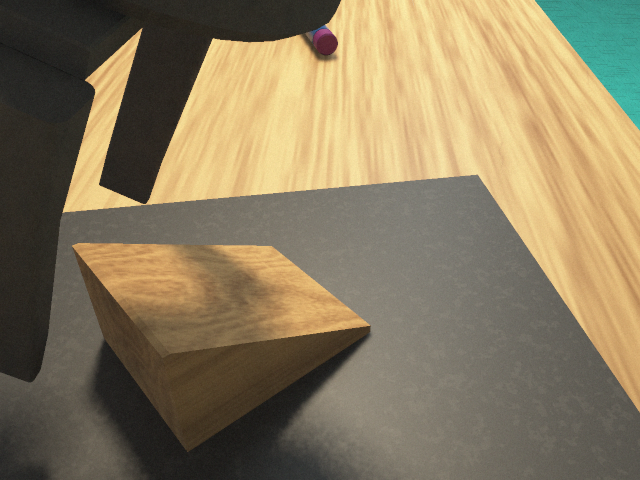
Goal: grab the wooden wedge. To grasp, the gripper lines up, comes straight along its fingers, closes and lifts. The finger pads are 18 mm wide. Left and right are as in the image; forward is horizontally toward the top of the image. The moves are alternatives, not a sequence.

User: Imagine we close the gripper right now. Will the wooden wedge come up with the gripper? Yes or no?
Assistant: No

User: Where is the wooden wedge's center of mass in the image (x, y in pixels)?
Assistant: (206, 320)

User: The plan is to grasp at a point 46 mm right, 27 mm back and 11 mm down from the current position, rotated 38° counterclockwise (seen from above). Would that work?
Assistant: No.
